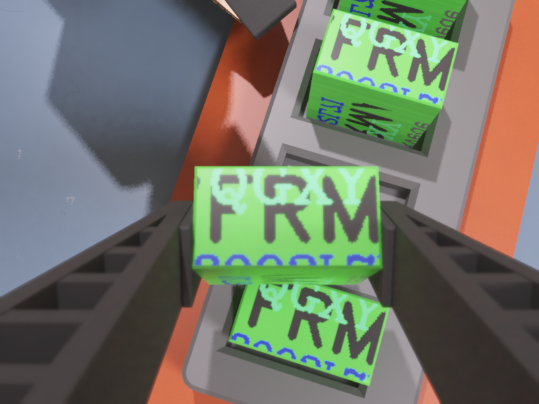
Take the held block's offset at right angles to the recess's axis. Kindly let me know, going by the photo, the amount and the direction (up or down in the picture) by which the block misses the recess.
Down, 16.1 mm
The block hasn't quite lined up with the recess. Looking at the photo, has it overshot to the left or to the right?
It has overshot to the left.
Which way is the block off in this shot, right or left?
It's off to the left.
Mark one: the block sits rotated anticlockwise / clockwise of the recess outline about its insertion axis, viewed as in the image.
anticlockwise
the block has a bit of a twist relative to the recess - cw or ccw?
ccw
